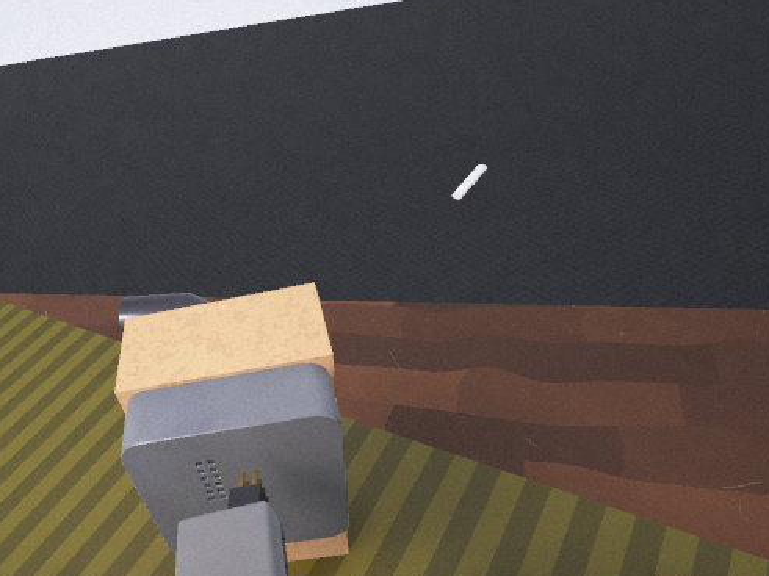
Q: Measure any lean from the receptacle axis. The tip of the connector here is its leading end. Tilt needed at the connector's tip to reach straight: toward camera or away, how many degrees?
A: Toward, 8°
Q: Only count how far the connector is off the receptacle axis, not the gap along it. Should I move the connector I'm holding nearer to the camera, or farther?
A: I should move it farther.
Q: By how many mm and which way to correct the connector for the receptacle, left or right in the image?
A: 13.1 mm left
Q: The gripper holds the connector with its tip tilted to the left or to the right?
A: The tip is tilted to the right.
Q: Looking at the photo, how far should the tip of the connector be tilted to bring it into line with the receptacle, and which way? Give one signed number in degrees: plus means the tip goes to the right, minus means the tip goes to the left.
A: -7°
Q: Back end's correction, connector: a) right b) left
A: a
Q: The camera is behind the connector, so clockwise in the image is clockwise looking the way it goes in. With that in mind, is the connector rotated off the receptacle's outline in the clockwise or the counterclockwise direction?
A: It's rotated off in the counterclockwise direction.
